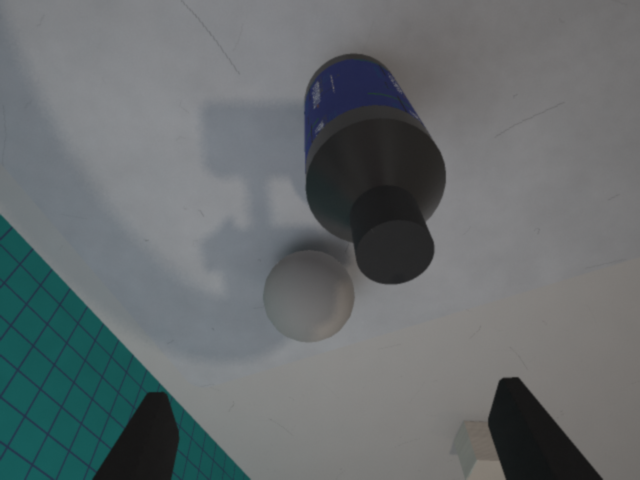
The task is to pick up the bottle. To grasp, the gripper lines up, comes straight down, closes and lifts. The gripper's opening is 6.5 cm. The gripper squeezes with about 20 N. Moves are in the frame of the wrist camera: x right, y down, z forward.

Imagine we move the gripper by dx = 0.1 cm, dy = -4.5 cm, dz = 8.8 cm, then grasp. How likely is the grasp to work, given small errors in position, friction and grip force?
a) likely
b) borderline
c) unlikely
c
